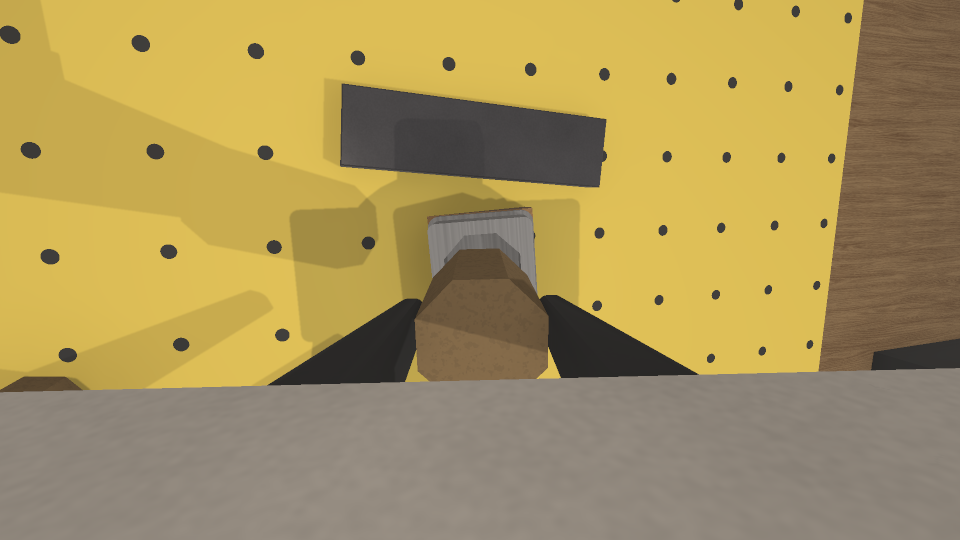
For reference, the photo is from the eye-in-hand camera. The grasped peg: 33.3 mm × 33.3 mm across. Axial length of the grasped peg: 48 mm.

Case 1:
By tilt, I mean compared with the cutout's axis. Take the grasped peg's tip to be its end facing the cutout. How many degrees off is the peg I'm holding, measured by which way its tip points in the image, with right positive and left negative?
-2°

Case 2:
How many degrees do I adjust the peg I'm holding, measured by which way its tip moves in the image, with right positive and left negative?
2°

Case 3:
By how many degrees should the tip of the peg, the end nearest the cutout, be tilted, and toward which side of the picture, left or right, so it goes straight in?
2° to the right
